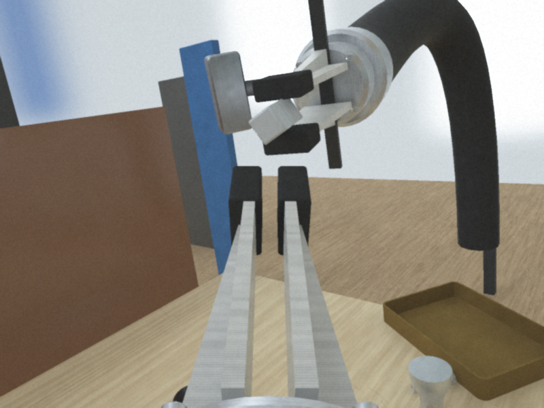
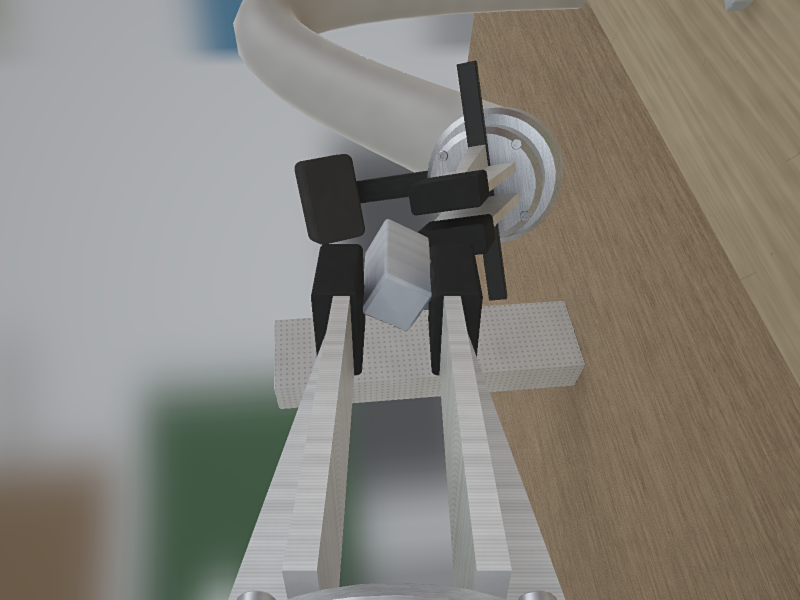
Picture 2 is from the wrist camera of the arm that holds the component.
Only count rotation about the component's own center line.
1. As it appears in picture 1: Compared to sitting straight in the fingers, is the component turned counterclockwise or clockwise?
Counterclockwise

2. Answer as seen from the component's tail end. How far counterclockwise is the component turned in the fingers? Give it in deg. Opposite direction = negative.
-28

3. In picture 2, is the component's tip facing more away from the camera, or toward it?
Away

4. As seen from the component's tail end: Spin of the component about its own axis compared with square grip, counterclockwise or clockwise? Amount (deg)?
28° clockwise

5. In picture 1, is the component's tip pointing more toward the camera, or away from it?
Toward

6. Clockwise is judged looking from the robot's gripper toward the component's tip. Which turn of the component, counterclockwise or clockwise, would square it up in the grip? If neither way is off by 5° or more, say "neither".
Counterclockwise
